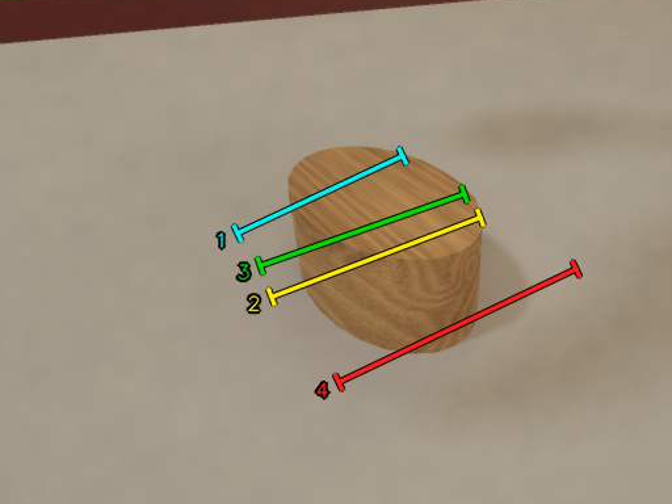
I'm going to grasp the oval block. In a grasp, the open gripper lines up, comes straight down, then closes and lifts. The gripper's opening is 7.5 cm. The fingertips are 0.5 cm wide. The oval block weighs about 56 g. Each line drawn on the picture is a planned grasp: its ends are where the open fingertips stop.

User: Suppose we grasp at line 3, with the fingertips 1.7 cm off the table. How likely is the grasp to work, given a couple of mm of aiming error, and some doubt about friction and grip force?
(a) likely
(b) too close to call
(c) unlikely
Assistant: a
